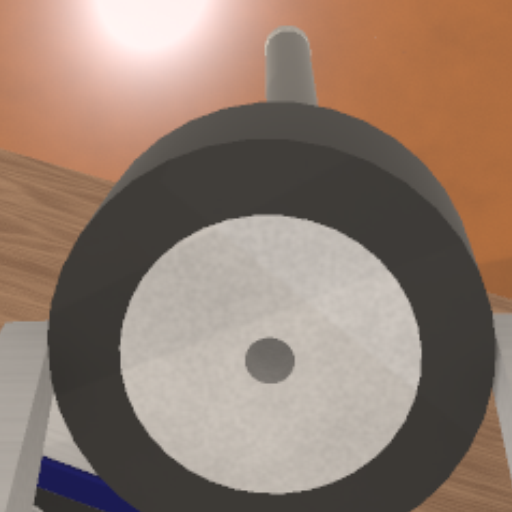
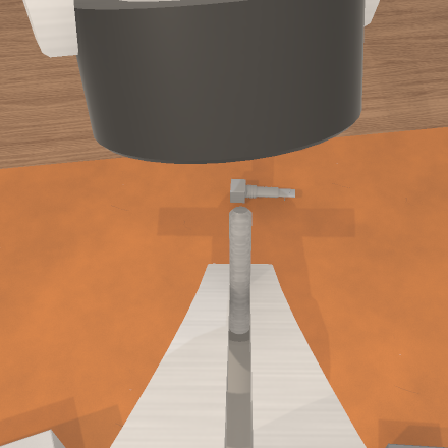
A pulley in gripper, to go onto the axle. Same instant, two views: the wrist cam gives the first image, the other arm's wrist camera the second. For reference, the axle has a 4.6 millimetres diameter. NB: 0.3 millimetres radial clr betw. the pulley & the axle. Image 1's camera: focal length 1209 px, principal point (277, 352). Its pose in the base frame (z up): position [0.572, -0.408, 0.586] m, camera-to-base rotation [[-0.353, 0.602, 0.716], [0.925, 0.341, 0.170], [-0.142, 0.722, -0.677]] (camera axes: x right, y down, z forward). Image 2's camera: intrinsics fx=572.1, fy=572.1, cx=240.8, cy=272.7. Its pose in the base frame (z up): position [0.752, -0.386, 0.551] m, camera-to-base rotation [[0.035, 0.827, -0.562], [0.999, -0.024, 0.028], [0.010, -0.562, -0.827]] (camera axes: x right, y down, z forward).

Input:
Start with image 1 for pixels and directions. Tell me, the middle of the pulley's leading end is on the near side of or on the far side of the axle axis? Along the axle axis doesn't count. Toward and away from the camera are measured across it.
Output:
Far side
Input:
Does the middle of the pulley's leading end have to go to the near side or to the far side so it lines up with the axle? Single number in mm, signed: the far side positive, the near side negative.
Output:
-0.9
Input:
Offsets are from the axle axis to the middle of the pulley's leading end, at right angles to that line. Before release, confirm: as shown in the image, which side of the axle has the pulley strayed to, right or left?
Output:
Left
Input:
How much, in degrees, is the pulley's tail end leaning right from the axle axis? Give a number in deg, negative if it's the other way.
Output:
-3
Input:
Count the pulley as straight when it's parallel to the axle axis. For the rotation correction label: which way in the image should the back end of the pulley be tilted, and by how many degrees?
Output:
Right, 3°
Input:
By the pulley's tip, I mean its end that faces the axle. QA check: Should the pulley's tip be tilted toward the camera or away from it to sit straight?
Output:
The tip should be tilted 5° toward the camera.
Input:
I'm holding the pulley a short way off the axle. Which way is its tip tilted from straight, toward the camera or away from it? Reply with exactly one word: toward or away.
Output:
away
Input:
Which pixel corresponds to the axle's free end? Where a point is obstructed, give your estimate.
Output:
(301, 229)
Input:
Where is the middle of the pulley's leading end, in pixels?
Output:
(278, 295)
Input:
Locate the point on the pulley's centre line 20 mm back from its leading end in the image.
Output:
(270, 357)
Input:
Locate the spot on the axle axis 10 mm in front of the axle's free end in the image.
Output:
(304, 257)
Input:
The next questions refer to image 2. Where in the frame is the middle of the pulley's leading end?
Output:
(227, 118)
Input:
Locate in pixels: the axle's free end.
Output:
(240, 209)
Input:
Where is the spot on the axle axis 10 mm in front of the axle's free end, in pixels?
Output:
(241, 162)
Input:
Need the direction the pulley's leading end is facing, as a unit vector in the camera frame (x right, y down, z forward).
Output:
[0.08, 0.86, 0.51]
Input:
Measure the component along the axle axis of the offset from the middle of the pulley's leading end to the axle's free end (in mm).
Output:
19.4 mm
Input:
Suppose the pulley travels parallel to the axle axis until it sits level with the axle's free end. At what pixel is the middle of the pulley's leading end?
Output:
(227, 215)
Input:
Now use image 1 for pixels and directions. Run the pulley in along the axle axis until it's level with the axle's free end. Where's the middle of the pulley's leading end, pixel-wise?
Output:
(277, 236)
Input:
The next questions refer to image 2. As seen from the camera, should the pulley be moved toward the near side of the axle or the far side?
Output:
far
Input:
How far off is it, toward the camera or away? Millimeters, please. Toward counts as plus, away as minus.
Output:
+2.3 mm
